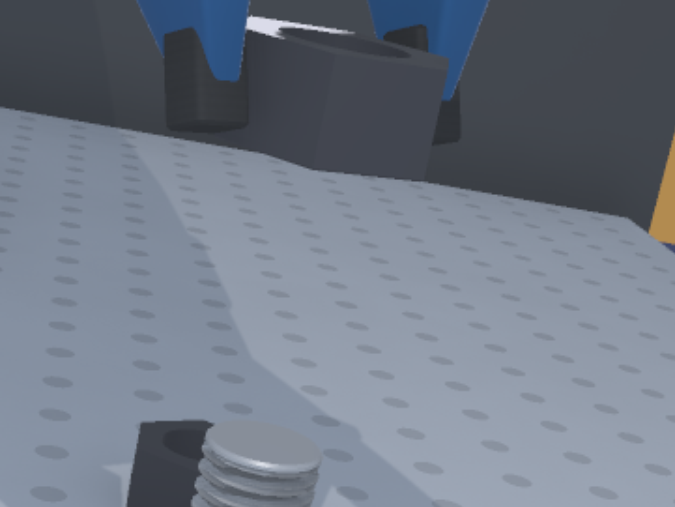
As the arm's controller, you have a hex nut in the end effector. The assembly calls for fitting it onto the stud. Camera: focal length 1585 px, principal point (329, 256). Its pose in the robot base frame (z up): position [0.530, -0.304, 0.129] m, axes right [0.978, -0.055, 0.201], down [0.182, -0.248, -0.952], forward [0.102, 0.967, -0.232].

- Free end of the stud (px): (264, 441)
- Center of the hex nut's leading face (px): (323, 150)
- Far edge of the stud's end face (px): (268, 423)
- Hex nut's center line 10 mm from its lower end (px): (339, 71)
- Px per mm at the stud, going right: 7.7
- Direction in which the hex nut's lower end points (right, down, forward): [-0.20, 0.95, 0.23]
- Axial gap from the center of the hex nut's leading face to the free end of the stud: 38.8 mm
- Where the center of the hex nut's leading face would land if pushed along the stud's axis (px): (263, 440)

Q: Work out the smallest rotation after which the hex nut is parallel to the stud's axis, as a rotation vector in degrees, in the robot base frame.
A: [0, 0, 0]

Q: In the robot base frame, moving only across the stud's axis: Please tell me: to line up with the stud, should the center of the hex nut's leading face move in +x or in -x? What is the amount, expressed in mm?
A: +x, 0.2 mm

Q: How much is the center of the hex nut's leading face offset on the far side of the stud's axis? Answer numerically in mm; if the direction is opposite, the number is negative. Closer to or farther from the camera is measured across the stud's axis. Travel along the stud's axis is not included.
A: 0.2

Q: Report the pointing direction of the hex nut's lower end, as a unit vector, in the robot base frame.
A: [0.00, 0.00, -1.00]

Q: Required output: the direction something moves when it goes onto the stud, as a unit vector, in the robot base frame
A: [0.00, 0.00, -1.00]
